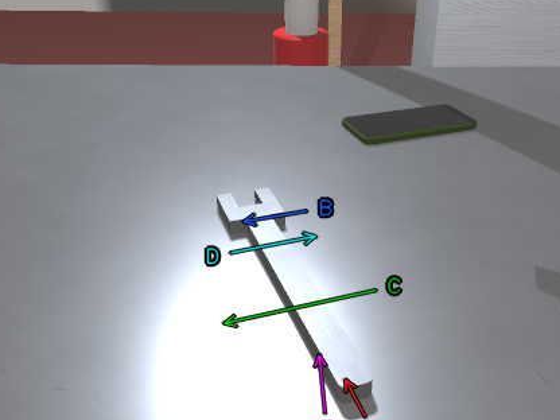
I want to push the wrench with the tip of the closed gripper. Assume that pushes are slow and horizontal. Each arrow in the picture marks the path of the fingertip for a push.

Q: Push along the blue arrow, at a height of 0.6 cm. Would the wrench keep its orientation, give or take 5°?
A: No.
